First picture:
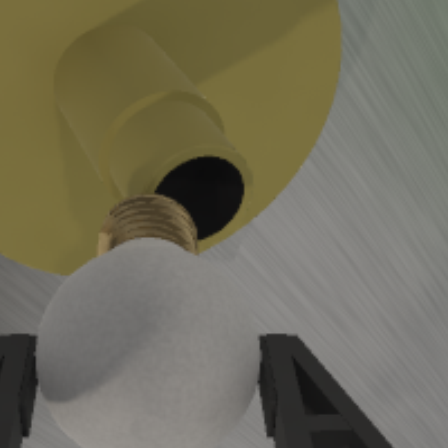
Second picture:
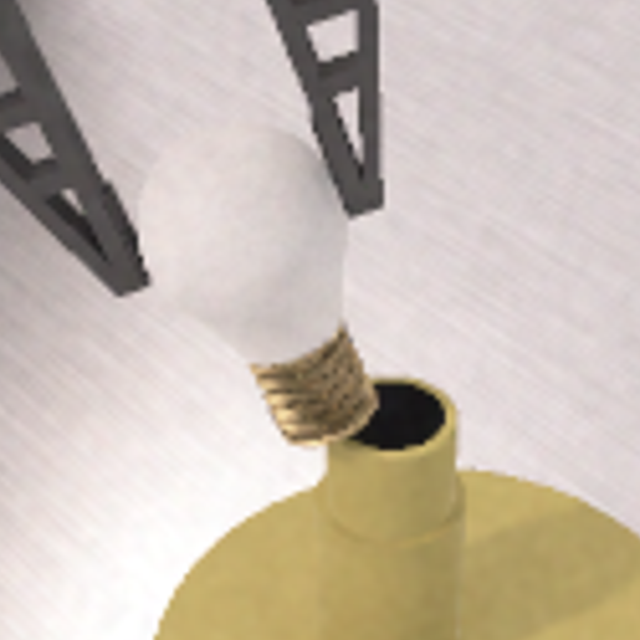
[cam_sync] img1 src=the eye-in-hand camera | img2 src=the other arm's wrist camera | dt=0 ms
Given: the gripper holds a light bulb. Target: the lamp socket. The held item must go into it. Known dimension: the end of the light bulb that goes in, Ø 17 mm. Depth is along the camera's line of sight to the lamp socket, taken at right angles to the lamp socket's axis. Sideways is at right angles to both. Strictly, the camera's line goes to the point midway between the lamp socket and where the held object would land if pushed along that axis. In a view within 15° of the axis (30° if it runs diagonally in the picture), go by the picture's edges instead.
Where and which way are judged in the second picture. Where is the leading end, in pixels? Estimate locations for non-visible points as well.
(329, 417)

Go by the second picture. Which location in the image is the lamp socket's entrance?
(391, 415)

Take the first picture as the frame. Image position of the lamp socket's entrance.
(198, 200)

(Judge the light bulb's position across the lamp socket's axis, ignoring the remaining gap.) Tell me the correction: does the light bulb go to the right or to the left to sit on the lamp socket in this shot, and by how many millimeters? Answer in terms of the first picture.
To the right, 11 millimeters

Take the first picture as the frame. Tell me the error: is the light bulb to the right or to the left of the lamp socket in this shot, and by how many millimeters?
To the left, 11 millimeters

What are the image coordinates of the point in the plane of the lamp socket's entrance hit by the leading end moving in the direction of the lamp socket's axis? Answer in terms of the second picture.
(330, 431)

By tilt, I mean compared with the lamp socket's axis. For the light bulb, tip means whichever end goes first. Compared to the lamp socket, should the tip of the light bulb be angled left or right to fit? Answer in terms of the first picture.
Left.

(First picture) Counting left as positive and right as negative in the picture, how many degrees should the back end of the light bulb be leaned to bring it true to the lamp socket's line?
-13°

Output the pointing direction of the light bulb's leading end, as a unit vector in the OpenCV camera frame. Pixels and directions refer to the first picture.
[0.00, -0.45, 0.89]

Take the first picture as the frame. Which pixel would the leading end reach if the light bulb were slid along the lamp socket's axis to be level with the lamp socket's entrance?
(142, 225)

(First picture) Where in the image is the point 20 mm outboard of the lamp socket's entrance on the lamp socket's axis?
(244, 264)

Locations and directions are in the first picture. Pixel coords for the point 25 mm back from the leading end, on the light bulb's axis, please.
(148, 312)

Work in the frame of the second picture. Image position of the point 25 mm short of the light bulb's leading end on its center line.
(272, 289)

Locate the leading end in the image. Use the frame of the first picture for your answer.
(148, 234)

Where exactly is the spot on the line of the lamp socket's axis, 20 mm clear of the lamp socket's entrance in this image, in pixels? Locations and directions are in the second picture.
(392, 317)

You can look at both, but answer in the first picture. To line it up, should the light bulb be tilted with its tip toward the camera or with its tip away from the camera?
Tilt it 16° with its tip toward the camera.

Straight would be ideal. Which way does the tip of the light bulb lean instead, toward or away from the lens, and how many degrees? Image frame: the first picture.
Away from the lens, 16°

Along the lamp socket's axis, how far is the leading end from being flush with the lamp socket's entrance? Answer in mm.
3 mm

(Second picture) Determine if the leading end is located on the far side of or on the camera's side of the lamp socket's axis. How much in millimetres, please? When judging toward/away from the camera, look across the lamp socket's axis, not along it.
4 mm to the camera's side

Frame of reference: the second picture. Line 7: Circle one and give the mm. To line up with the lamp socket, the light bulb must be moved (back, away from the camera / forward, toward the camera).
Back, away from the camera, 4 mm

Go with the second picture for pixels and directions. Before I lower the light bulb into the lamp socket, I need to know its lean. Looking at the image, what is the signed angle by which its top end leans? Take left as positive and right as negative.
20°
